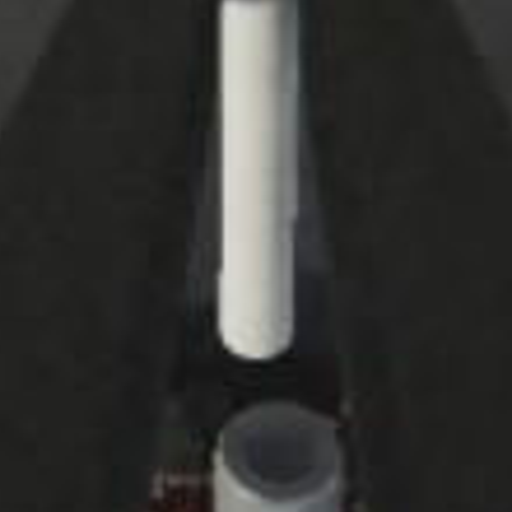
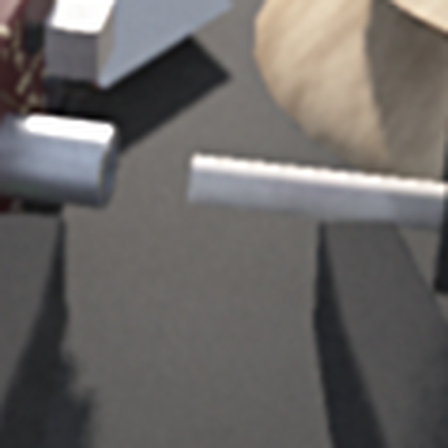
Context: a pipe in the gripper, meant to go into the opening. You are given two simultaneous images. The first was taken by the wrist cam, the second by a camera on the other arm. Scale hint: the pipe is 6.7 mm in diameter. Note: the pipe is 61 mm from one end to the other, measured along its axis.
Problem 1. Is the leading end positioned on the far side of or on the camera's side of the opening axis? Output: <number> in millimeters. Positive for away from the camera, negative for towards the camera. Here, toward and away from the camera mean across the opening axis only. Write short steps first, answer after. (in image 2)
Image 2: leading end at (193, 179), opening at (110, 168)
Image 1: leading end at (257, 330), opening at (280, 449)
Let g be the gap along the axis, d the offset away from image 2's camera, and s the offset downward in image 2
s ≈ 0.1 mm
In image 2 it looks 12.0 mm out along the axis: 0.98 g + 0.19 d = 12.0
In image 1 it looks -2.4 mm across the axis (right is positive): -0.8 d + 0.6 s = -2.4
Solving: g = 11.6 mm, d = 3.1 mm
=> +3.1
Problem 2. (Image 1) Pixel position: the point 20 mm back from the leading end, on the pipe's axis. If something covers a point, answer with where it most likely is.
(259, 146)
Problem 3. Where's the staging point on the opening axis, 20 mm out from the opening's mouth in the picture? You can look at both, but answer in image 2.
(248, 185)
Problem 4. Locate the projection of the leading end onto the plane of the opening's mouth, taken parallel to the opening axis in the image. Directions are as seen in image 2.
(114, 169)
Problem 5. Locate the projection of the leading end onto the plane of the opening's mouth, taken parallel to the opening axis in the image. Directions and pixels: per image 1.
(256, 431)
